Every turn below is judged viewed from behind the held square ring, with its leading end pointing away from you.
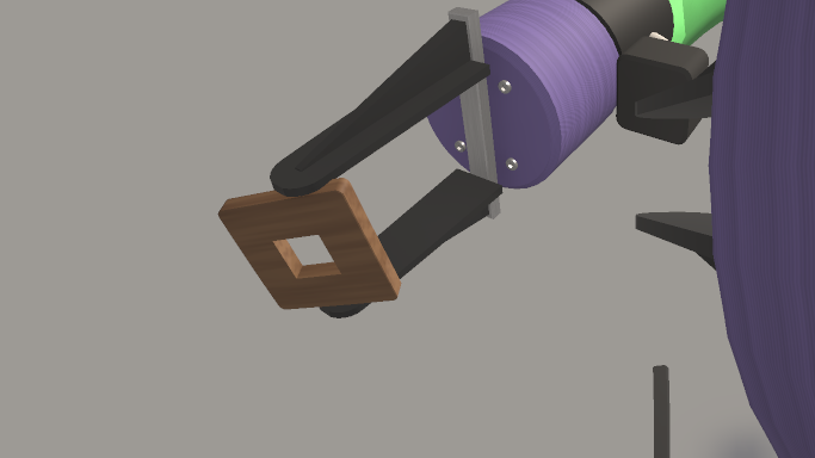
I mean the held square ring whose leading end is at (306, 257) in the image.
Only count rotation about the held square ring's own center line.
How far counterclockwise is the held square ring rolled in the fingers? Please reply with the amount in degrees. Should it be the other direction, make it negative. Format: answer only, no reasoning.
-11
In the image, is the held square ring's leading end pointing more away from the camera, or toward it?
toward
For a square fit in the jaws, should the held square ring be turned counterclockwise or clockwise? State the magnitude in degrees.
counterclockwise, 11°
